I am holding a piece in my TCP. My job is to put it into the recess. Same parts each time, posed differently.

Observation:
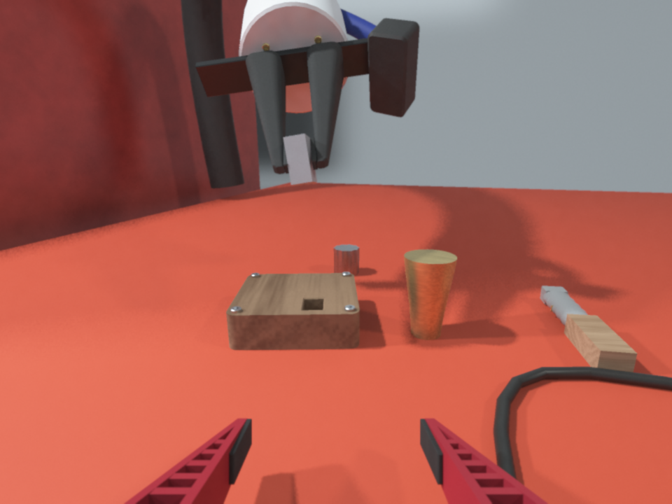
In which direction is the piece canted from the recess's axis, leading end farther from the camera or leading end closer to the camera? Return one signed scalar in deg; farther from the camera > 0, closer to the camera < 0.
-9
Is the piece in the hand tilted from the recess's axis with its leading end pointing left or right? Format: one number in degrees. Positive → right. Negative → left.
8
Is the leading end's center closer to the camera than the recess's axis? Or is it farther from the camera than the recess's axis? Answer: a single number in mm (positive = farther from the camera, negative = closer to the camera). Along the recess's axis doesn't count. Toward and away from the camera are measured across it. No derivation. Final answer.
-4.2
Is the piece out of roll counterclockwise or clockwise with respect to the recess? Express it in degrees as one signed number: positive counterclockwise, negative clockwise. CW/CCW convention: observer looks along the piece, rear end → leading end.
-6

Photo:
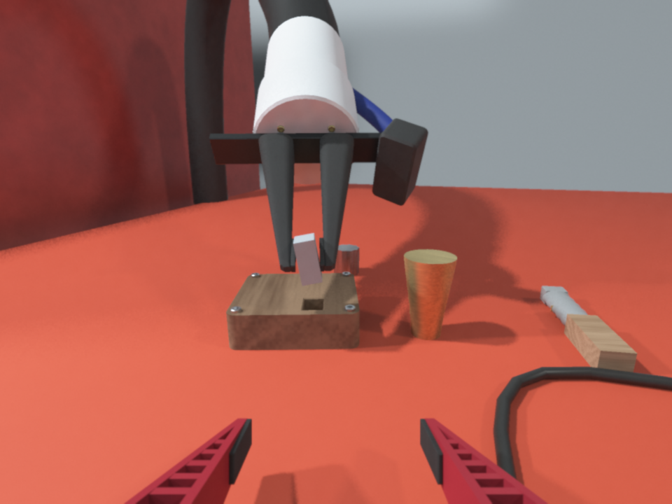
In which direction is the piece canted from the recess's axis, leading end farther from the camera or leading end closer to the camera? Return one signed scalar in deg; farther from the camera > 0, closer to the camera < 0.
-1
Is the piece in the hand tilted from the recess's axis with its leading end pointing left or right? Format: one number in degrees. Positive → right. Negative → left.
10
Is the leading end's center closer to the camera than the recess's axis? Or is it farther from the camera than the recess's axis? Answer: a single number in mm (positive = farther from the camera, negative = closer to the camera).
-8.5
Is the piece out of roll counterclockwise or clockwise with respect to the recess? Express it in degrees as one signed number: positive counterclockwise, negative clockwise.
3

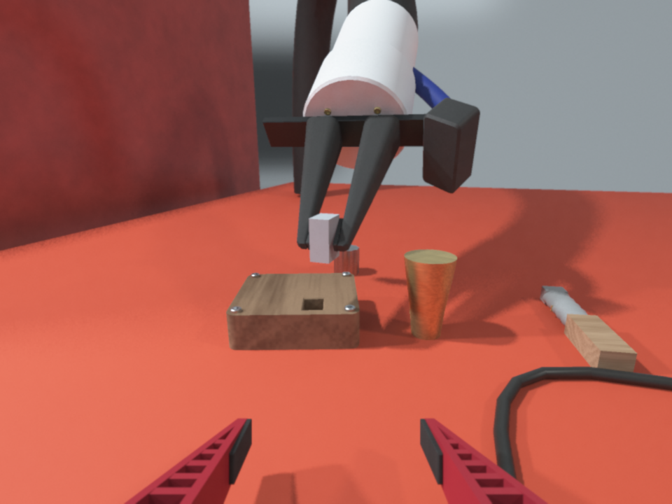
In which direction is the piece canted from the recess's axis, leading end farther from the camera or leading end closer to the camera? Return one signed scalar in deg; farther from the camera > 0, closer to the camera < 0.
0
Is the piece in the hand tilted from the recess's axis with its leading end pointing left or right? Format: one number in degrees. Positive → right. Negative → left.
0
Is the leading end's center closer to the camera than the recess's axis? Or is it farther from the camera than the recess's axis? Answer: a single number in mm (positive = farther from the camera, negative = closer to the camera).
-5.0
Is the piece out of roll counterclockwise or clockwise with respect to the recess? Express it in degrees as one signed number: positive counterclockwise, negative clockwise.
-21

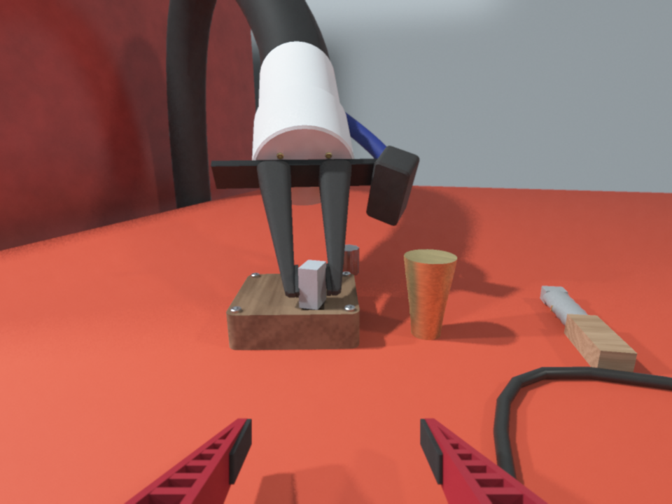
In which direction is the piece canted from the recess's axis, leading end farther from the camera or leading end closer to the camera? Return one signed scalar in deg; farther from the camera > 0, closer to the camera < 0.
0
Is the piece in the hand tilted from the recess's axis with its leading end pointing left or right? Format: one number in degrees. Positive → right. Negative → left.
-1
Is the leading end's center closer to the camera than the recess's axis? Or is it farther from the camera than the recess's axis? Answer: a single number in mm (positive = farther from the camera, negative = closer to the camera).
0.1
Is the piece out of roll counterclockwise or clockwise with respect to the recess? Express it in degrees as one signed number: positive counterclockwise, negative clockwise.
-17
